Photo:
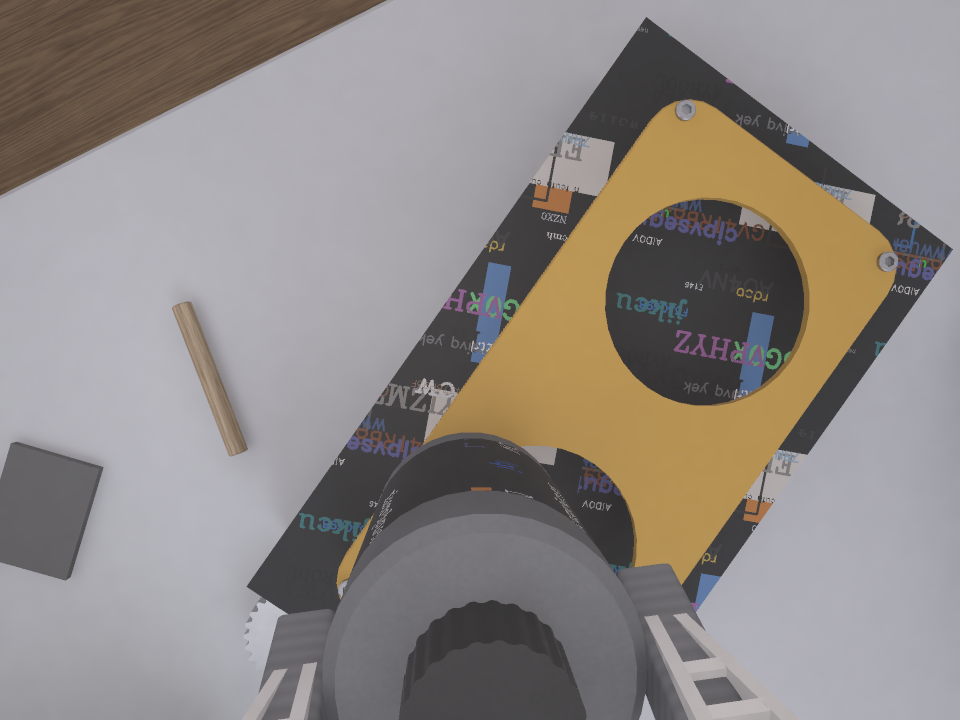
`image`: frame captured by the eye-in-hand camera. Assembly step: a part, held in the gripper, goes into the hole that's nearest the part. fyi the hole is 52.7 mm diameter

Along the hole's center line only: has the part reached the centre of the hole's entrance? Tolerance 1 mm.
No
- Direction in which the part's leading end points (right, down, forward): [-0.05, -0.05, 1.00]
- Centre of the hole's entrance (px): (534, 548)
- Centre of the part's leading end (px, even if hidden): (469, 522)
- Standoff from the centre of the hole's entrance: 8 mm
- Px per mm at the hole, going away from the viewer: 3.9
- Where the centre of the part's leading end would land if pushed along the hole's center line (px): (468, 513)
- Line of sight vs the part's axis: 16°
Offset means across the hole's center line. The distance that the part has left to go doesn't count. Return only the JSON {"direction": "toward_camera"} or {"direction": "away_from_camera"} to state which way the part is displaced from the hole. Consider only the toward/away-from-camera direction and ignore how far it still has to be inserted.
{"direction": "toward_camera"}
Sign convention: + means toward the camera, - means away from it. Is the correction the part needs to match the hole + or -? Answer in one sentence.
The correction is -.
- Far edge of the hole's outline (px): (560, 646)
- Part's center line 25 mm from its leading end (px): (473, 556)
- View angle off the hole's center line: 19°
